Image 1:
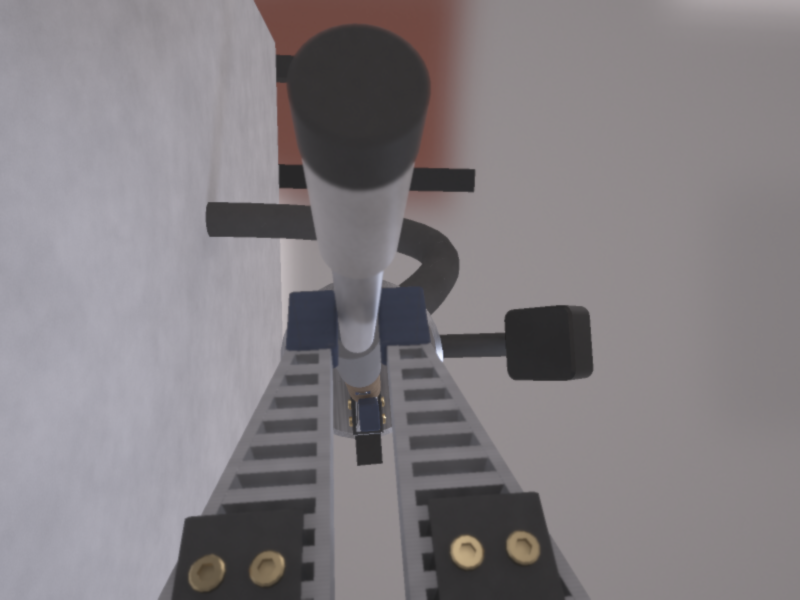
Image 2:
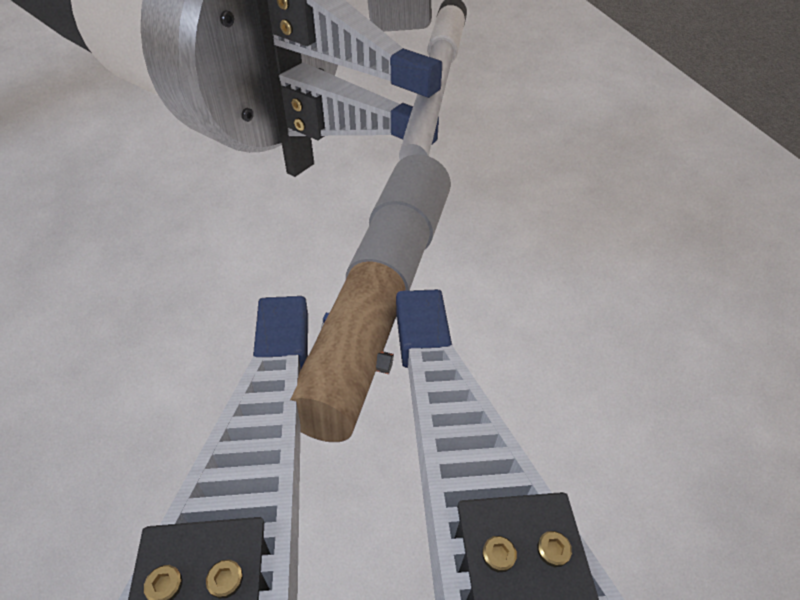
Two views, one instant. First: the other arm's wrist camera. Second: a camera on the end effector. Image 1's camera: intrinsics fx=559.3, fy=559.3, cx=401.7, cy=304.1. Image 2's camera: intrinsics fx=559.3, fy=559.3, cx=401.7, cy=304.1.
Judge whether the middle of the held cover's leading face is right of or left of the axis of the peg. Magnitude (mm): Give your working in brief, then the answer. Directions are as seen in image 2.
Leading end at (421, 180), peg at (413, 157)
Gap along the axis ≈ 8.9 mm
Pushed straight on, it lands at (426, 162)
Its miss has a component of 13.7 px right
Scale that way ≈ 3.46 px/mm
Offset = 13.7 / 3.46 = 4.0 mm
So: 4.0 mm right
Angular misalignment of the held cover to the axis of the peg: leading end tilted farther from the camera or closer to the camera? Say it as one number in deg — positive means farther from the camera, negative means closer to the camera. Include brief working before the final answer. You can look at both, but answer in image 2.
If it were straight, the held cover would be seen about 37° from end-on
It's seen about 35° from end-on
Its rear end leans 37 - 35 = 2° closer to the camera, so its leading end points farther from the camera
So: +2
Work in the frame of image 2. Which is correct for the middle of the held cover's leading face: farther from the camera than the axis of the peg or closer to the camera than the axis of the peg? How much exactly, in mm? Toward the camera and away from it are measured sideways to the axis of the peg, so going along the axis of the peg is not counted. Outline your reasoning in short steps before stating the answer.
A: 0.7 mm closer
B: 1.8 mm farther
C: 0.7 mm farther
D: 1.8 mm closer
Leading end at (421, 180), peg at (413, 157)
Gap along the axis ≈ 8.9 mm
Pushed straight on, it lands at (426, 162)
Its miss has a component of 2.1 px farther from the camera
Scale that way ≈ 2.94 px/mm
Offset = 2.1 / 2.94 = 0.7 mm
So: C
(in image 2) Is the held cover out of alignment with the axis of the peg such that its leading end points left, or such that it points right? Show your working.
Leading end at (421, 180)
50 mm back along its center line: (368, 303)
If it were straight, that would be at (388, 315)
The difference has a component of 22.5 px left
At about 4.56 px/mm, that's 22.5 / 4.56 = 4.9 mm
Its rear end leans asin(4.9 / 50) = 6° that way, so its leading end points right
So: Right
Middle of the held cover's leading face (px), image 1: (351, 329)
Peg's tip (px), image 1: (357, 336)
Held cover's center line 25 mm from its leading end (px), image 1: (356, 352)
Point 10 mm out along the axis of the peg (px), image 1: (357, 343)
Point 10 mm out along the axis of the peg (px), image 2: (407, 177)
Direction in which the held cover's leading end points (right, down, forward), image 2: [0.26, -0.69, 0.68]
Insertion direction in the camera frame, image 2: [0.17, -0.74, 0.65]
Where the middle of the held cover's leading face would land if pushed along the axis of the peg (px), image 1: (351, 322)
